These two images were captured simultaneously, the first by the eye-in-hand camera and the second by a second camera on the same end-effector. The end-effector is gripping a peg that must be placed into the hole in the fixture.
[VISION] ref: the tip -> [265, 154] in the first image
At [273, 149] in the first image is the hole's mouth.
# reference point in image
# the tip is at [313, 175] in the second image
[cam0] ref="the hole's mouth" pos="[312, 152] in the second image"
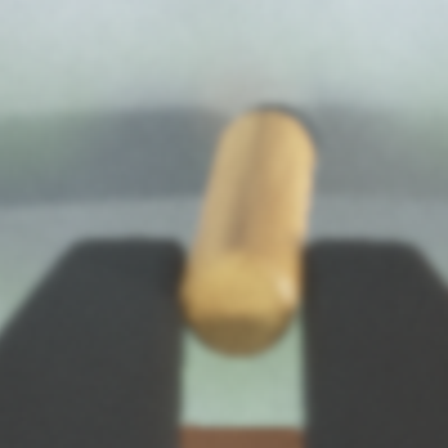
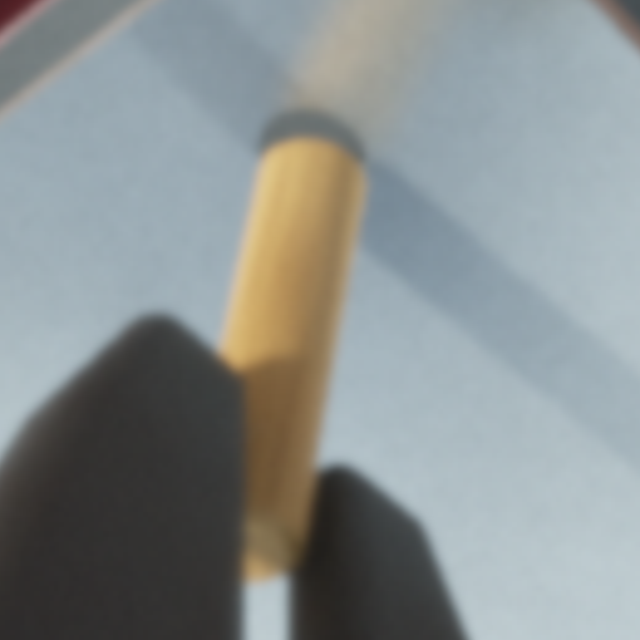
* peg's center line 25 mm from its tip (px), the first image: [241, 284]
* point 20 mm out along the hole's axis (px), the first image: [277, 219]
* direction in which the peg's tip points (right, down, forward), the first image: [0.08, -0.42, 0.91]
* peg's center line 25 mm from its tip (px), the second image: [250, 495]
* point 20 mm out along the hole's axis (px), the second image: [226, 398]
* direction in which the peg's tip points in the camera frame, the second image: [0.16, -0.78, 0.60]
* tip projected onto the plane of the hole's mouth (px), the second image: [319, 159]
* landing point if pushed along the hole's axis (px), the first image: [264, 149]
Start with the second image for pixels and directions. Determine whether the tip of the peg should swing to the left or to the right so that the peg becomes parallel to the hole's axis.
right
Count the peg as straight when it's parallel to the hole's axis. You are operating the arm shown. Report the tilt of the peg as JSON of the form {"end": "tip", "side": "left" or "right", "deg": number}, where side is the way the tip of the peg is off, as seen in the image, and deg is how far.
{"end": "tip", "side": "left", "deg": 5}
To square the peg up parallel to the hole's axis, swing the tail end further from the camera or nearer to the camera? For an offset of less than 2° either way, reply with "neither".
further
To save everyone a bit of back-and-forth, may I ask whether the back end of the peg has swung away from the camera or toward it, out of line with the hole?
Toward
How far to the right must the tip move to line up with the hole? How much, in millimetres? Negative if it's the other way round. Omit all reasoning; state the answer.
-1
